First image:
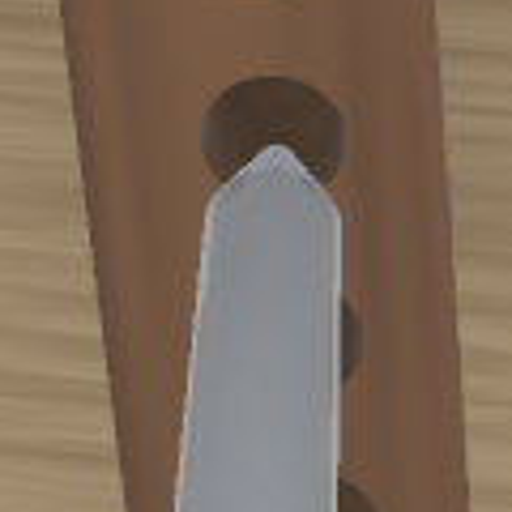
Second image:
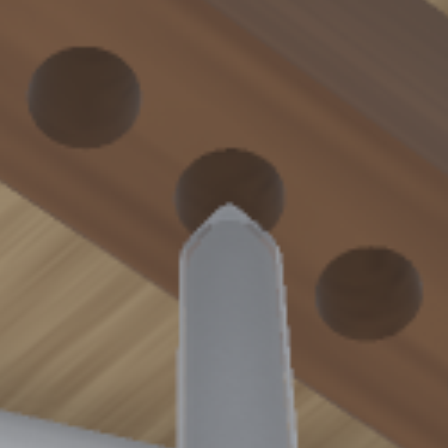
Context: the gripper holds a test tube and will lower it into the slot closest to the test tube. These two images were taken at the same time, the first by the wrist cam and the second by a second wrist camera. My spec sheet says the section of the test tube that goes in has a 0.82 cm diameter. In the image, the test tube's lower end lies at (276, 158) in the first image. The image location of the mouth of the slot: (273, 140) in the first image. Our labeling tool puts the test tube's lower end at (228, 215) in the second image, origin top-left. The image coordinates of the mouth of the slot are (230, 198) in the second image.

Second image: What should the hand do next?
It's lined up and straight, so push it straight in.
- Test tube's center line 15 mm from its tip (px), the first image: (268, 305)
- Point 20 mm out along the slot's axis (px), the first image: (261, 337)
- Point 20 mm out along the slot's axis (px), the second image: (235, 341)
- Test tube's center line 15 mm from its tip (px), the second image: (232, 322)
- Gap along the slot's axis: 2.2 mm
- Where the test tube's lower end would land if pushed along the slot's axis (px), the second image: (228, 201)
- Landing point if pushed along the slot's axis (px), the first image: (277, 139)
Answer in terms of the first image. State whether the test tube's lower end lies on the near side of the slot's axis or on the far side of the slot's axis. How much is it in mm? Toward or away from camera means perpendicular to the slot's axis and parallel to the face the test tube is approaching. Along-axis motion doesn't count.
Near side, 0.1 mm
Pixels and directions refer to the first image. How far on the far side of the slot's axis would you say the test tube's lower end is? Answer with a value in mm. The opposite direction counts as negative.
-0.1
